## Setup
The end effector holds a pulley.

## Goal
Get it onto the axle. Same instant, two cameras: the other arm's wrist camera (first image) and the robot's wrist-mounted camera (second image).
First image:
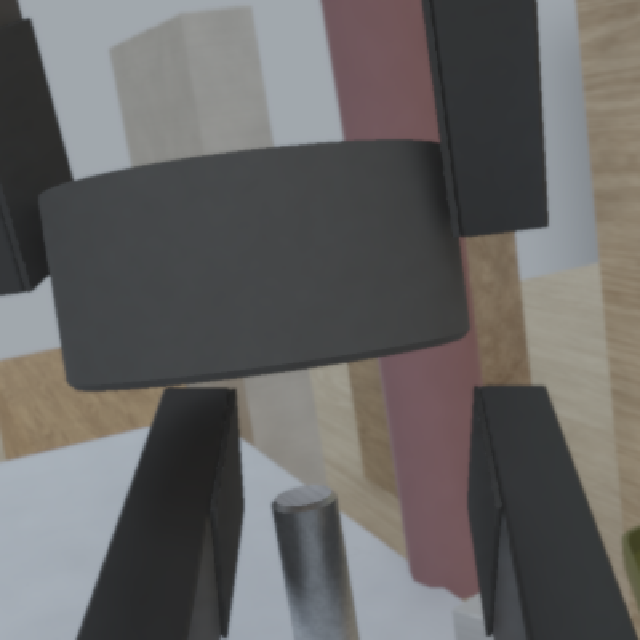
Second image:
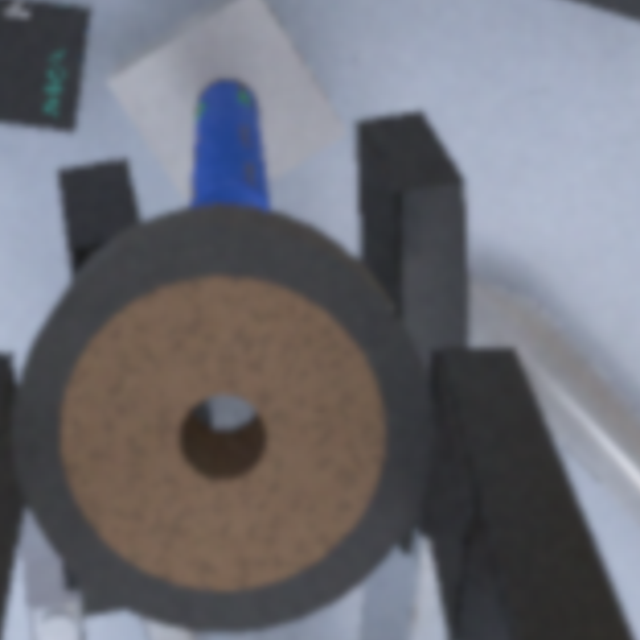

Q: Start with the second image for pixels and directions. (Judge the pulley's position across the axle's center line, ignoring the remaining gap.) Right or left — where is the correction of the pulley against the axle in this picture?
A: Right

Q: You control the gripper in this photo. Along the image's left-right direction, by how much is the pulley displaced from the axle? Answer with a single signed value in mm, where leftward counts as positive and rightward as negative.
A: +1.4 mm

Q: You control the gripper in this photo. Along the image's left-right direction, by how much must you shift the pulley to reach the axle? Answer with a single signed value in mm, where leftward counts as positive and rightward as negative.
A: -1.4 mm

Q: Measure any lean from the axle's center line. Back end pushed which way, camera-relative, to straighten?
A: Away from the camera.

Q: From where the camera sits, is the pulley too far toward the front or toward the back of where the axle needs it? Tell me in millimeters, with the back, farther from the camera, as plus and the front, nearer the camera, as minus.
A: -1.6 mm

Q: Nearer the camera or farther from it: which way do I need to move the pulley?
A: Farther from it.

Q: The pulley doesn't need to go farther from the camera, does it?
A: Yes, it does.
